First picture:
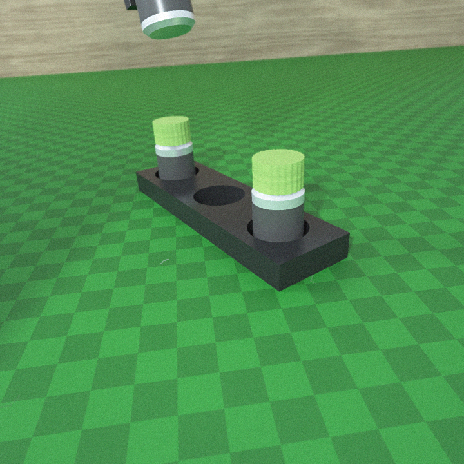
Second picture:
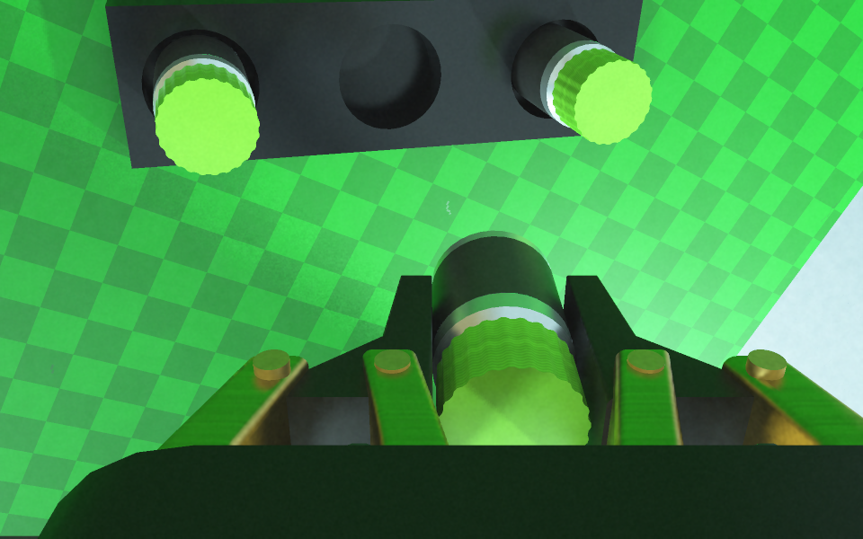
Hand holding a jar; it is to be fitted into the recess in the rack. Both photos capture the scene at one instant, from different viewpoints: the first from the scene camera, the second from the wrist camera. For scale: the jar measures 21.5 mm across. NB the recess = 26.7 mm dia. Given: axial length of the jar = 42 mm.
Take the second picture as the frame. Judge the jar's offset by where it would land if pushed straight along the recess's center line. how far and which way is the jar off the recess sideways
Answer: 1.3 mm left
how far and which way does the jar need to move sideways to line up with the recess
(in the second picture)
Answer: 1.3 mm right
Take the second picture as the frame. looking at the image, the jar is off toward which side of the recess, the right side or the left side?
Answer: the left side
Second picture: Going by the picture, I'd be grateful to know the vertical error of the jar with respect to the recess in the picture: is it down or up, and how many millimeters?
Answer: Down, 16.7 mm
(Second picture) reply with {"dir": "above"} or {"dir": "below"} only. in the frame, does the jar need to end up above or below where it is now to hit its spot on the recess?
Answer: {"dir": "above"}
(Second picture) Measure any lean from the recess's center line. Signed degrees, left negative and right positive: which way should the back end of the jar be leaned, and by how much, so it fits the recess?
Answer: +17°
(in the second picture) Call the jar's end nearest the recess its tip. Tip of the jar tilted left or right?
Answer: Right
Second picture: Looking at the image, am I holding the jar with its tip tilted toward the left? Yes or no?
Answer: No
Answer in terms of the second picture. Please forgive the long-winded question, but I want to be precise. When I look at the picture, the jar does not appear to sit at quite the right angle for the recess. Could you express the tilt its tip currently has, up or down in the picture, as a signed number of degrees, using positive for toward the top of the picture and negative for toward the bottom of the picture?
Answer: -2°
